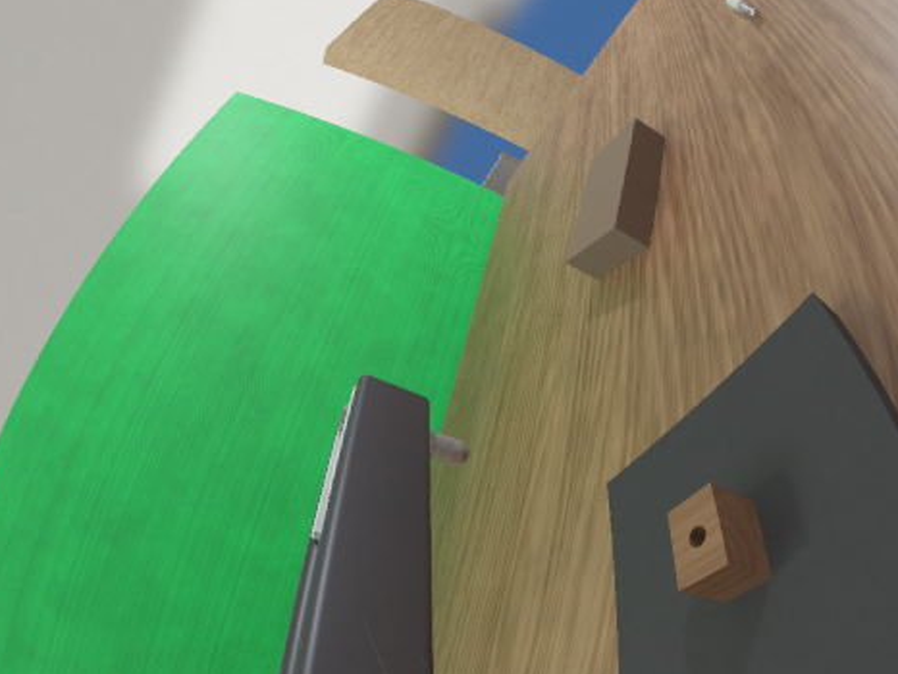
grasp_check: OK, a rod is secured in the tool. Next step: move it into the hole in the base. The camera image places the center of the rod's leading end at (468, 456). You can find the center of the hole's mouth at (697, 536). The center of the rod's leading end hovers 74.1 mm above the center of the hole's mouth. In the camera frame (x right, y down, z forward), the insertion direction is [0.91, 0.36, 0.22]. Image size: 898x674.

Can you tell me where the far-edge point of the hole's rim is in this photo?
(690, 534)

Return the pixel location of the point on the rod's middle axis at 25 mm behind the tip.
(361, 423)

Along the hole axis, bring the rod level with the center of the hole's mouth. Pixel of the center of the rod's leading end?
(696, 538)

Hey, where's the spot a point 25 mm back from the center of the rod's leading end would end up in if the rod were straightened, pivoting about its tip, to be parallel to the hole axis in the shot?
(364, 417)

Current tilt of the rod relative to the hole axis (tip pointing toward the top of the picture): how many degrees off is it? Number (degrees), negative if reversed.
3

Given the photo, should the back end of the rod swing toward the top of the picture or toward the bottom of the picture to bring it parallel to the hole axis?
Up

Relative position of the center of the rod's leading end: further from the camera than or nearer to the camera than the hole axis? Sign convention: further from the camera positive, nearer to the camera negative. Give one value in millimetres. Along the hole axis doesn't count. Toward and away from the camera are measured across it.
0

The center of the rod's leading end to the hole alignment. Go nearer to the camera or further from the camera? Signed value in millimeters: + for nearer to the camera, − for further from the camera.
0

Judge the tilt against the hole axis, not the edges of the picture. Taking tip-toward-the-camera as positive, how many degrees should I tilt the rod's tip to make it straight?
-5 degrees

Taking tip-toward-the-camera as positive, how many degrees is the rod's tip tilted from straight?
5 degrees
